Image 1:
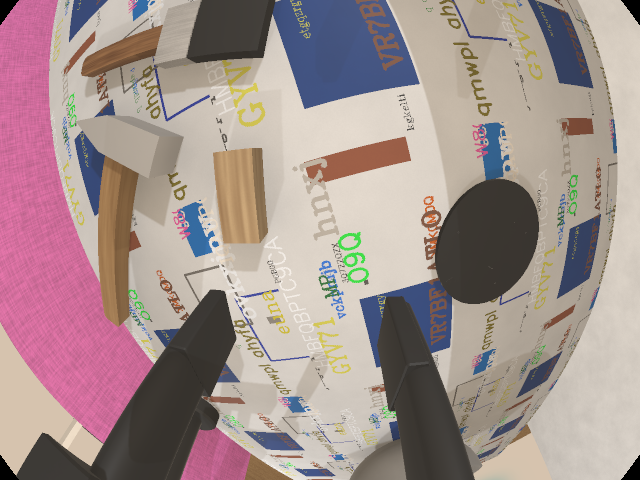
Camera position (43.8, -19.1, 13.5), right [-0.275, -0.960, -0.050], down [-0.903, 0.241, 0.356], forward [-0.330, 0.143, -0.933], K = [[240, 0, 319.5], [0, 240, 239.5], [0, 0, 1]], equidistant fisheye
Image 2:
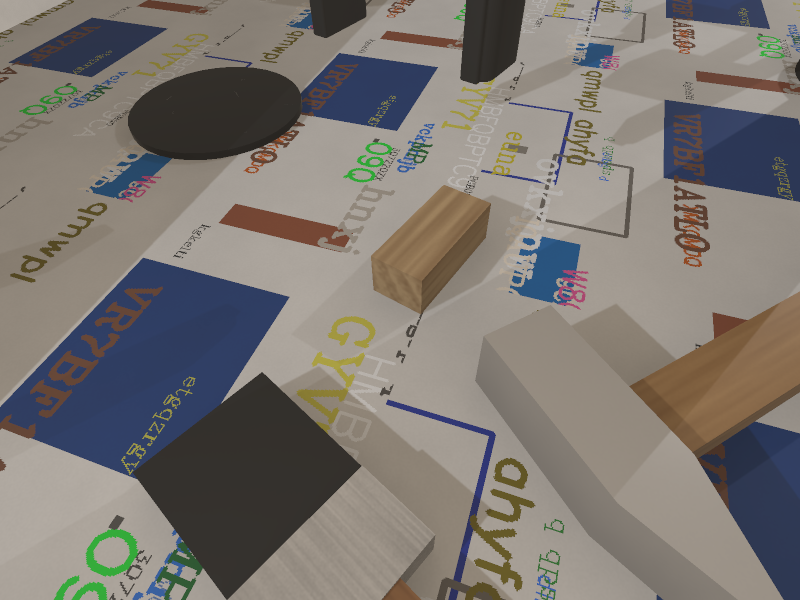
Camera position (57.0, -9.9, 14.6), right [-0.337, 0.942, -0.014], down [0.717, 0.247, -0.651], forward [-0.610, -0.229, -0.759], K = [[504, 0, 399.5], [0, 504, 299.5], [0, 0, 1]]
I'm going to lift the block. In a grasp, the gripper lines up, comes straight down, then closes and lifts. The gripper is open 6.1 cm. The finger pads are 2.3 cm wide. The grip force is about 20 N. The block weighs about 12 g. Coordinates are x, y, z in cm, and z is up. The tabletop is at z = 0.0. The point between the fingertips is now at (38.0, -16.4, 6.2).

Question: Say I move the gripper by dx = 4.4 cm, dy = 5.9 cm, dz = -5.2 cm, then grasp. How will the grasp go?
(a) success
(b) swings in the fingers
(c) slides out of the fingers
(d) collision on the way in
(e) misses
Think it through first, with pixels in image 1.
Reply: Open fingertips: (163, 221) and (246, 220)
Their height above the table: 1.0 cm
Way in: a finger hits the block at (251, 202).
Answer: d

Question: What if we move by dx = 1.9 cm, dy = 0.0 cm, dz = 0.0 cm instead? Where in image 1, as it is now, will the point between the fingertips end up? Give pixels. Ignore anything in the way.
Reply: (287, 281)

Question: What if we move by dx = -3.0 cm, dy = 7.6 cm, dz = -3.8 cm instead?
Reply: (220, 333)

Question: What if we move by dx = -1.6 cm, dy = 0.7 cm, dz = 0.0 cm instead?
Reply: (300, 351)

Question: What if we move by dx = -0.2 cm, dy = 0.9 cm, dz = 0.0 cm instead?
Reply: (285, 329)

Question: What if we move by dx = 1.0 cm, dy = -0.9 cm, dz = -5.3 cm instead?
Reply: (324, 243)

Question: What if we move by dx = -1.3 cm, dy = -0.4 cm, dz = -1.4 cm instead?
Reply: (324, 322)

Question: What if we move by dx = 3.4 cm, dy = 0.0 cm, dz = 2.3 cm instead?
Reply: (252, 279)

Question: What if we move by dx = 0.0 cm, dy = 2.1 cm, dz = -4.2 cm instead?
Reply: (277, 279)
